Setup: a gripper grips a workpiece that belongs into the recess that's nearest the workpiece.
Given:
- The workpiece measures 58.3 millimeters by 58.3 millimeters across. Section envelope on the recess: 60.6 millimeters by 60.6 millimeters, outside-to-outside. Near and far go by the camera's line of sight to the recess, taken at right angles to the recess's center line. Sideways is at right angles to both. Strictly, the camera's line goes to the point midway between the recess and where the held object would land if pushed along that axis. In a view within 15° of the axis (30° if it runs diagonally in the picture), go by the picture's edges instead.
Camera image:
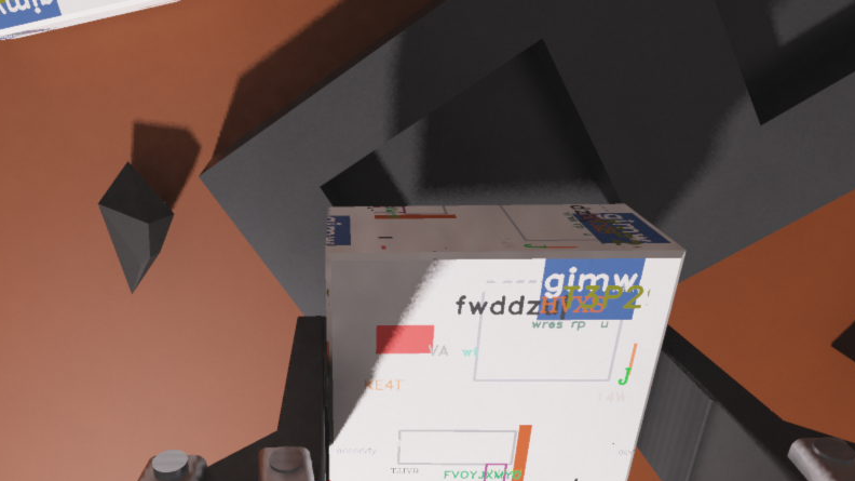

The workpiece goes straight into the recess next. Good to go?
No. Swing the workpiece's rear end 2° right, pivoting on its leading end. Twist it 33° counterclockwise, as seen from its rear end. Move the workpiece 17.6 mm right and 7.9 mm towards the camera. Then slide it straight in.
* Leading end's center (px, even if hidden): (462, 332)
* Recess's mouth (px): (485, 218)
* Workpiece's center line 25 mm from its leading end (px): (485, 397)
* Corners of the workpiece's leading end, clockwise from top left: (333, 210), (616, 207), (571, 435), (335, 435)
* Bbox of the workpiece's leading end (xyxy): [333, 207, 616, 435]
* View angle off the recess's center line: 22°
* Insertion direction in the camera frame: [0.00, -0.43, 0.90]
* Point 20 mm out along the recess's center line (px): (505, 245)
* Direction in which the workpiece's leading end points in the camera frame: [0.03, -0.45, 0.89]
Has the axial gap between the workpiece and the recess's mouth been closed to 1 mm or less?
No
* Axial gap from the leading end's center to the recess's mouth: 31.4 mm
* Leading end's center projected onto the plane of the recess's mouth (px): (438, 277)
